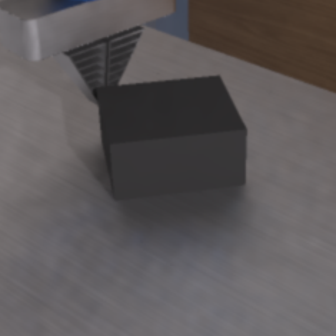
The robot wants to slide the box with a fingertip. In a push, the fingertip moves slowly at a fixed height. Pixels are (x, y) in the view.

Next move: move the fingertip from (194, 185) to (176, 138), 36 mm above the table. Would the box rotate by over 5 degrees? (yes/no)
no
